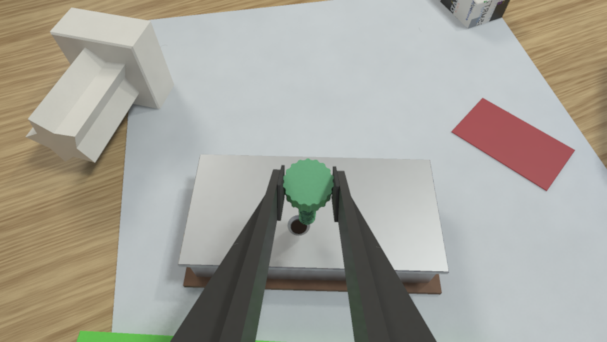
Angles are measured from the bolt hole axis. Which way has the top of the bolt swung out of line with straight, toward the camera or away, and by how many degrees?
Toward the camera, 7°
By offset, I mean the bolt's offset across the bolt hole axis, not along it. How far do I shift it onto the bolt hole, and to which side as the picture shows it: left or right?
4.0 mm to the left
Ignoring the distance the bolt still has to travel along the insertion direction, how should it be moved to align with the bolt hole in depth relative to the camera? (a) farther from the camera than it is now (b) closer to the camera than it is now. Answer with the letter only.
a
